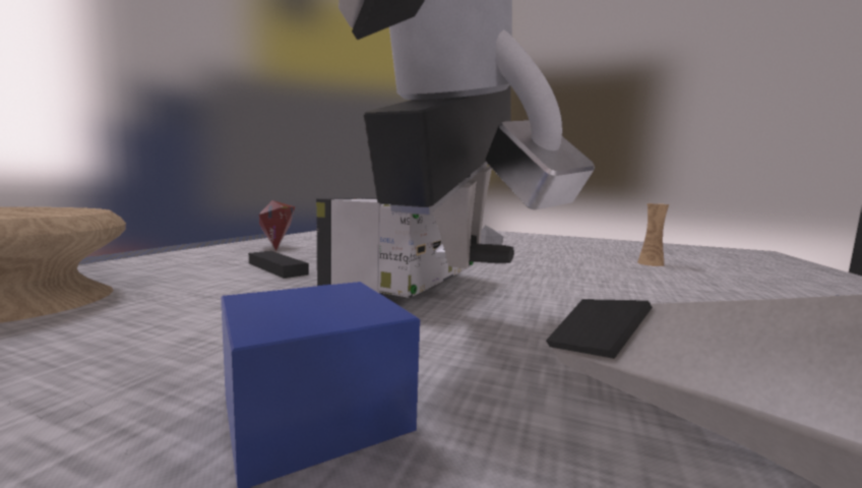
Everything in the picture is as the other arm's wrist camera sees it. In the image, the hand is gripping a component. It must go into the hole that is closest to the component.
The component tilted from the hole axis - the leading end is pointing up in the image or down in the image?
Down
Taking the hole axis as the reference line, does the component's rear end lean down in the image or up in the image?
Up
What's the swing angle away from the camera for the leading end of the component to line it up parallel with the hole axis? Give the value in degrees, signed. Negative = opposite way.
-2
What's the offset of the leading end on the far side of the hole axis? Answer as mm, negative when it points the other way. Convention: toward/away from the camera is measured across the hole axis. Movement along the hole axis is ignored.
0
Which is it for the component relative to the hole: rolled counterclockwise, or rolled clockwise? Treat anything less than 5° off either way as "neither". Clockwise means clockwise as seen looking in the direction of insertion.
Counterclockwise
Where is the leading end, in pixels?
[438, 250]
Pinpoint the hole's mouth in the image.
[421, 249]
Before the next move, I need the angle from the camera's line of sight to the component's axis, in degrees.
64°
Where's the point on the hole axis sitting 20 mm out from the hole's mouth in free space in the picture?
[448, 252]
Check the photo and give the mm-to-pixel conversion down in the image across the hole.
1.5
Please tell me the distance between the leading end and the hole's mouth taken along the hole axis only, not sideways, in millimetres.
13 mm
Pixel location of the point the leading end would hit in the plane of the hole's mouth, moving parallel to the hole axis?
[421, 248]
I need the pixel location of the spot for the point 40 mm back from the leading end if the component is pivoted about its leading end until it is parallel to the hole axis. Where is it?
[497, 256]
